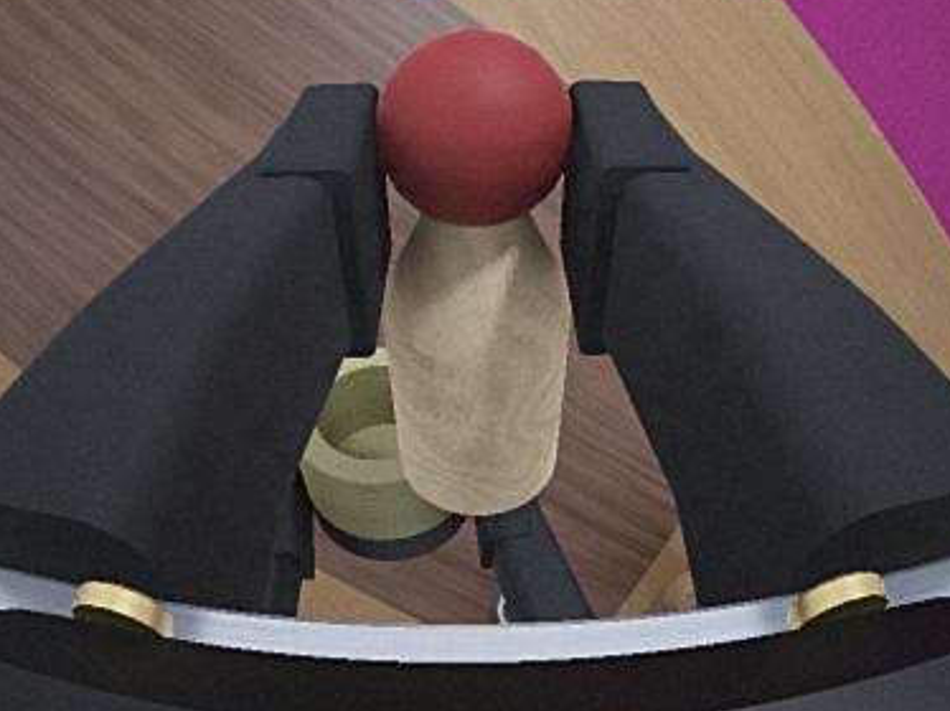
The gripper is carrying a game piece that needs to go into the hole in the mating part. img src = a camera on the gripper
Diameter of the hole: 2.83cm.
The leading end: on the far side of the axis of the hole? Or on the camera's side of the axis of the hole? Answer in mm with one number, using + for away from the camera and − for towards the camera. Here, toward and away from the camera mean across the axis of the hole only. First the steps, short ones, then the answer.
Leading end at x=478, y=453, hole at x=378, y=409
Gap along the axis ≈ 13.7 mm
Pushed straight in, it lands at x=478, y=495
Its miss has a component of 94.6 px towards the camera
Scale that way ≈ 3.74 px/mm
Offset = 94.6 / 3.74 = 25.3 mm
So: -25.3

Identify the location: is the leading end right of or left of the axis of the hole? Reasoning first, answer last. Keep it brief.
Leading end at x=478, y=453, hole at x=378, y=409
Gap along the axis ≈ 13.7 mm
Pushed straight in, it lands at x=478, y=495
Its miss has a component of 91.5 px right
Scale that way ≈ 4.88 px/mm
Offset = 91.5 / 4.88 = 18.8 mm
So: right

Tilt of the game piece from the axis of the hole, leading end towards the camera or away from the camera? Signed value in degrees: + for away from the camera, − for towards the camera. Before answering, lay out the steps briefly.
Leading end at x=478, y=453
50 mm back along its center line: x=475, y=218
If it were straight, that would be at x=475, y=218
The difference has a component of 0.0 px away from the camera
At about 4.06 px/mm, that's 0.0 / 4.06 = 0.0 mm
Its tail end leans asin(0.0 / 50) = 0° that way
So: 0

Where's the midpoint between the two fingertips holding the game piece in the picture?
x=474, y=170

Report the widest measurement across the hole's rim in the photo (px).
129

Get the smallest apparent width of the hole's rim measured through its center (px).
94

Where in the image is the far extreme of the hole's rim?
x=377, y=365

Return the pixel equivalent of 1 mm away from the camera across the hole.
3.4

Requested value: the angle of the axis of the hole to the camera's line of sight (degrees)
42

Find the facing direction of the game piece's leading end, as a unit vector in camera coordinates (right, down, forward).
[0.01, 0.85, 0.52]
